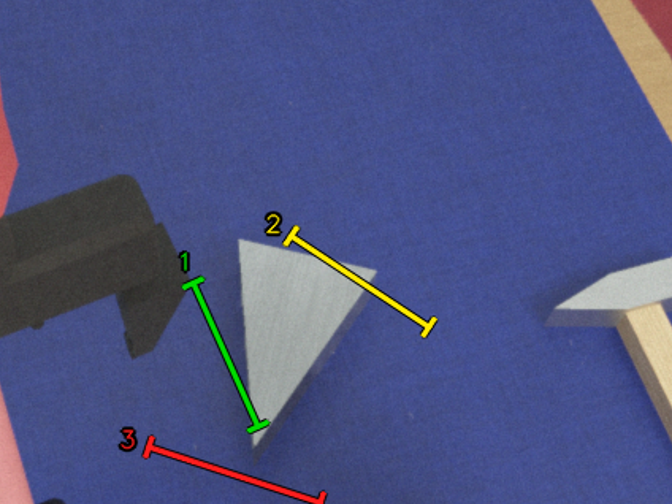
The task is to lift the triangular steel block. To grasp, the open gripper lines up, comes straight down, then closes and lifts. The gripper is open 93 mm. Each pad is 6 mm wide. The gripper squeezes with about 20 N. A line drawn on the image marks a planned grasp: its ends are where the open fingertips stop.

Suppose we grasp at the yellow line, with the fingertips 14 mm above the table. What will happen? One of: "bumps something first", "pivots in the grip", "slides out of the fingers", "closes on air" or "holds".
slides out of the fingers
